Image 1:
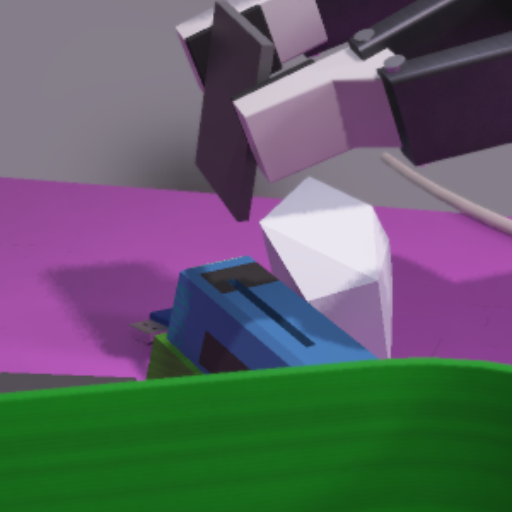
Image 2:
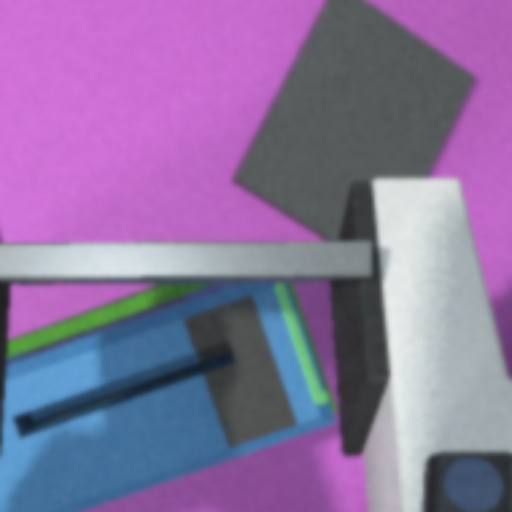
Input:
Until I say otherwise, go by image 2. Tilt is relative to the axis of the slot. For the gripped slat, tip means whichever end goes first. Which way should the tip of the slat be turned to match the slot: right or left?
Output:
Right

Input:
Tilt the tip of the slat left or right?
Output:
Right

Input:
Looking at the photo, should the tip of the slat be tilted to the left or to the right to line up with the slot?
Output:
To the right.

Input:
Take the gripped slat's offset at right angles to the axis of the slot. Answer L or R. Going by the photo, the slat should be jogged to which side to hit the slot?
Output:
L

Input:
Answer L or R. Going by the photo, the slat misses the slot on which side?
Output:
R

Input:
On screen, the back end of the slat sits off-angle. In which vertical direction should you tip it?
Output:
Down

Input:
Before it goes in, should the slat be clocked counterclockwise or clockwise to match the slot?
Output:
counterclockwise

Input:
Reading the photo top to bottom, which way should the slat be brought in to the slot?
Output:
Toward the bottom

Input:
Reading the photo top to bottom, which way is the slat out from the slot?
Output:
Toward the top
